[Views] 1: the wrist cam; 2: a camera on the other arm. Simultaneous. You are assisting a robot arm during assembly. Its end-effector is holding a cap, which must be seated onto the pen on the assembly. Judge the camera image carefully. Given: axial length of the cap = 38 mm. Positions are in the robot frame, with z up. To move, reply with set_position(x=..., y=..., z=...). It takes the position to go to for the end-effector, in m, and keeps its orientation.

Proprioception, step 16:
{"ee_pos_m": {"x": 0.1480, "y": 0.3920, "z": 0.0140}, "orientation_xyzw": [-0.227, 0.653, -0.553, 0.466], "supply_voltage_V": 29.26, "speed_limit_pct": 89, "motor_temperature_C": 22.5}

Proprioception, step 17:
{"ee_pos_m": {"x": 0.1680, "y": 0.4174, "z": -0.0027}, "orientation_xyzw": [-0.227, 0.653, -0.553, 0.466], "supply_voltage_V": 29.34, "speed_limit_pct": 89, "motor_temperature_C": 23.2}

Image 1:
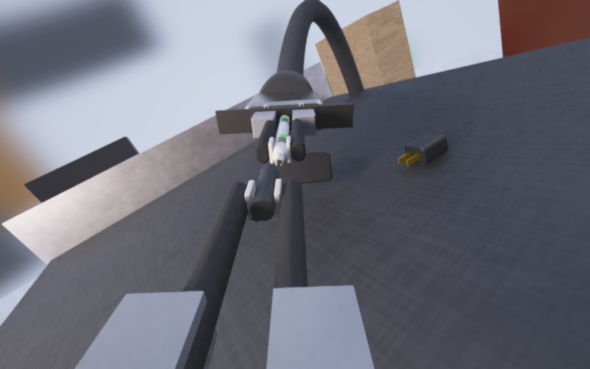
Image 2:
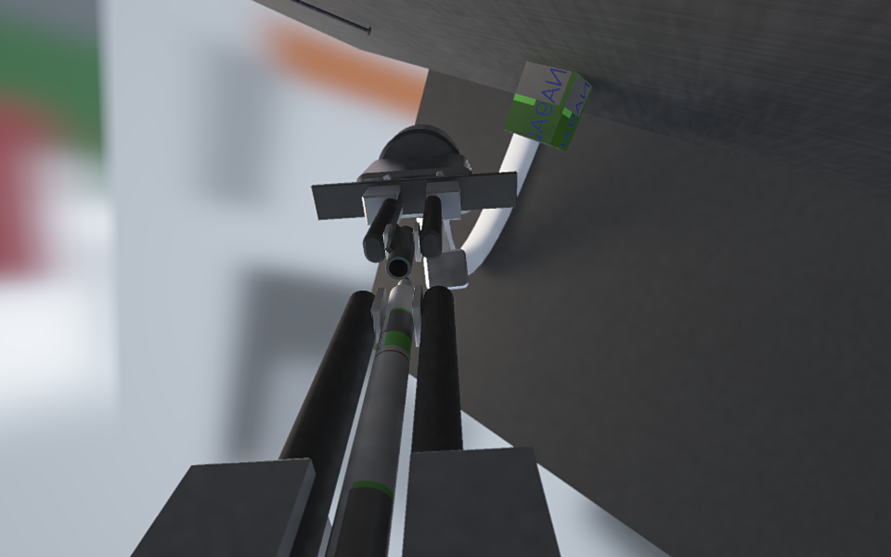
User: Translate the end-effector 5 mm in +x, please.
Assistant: set_position(x=0.1730, y=0.4174, z=-0.0027)
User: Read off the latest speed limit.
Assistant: 89%
